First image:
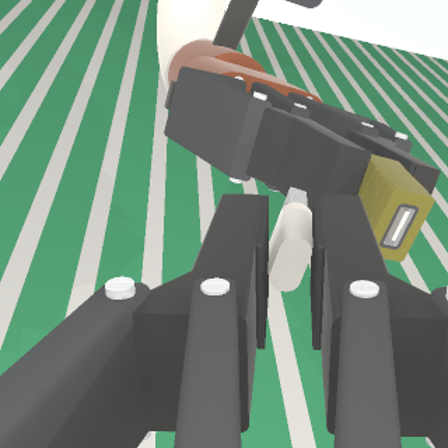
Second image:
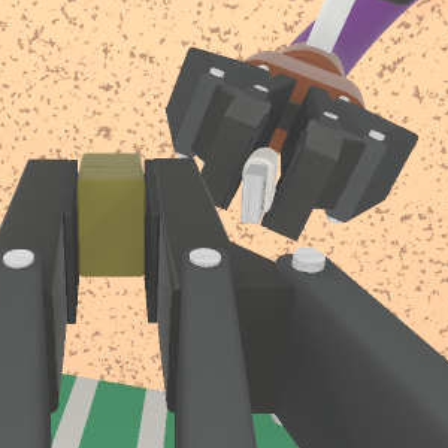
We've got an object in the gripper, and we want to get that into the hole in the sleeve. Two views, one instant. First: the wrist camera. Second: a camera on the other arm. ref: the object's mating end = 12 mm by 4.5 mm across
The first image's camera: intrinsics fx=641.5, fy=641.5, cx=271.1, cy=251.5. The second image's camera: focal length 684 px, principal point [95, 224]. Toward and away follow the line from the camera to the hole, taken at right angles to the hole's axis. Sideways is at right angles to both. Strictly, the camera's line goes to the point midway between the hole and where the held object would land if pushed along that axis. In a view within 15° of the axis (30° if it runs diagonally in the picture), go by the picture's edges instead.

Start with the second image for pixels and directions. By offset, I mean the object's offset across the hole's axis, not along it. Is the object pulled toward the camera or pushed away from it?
pushed

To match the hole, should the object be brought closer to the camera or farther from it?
Closer

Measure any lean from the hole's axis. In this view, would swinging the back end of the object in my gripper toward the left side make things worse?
No

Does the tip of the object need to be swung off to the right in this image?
Yes.

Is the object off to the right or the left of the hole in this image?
The right

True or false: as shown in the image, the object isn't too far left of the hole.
True
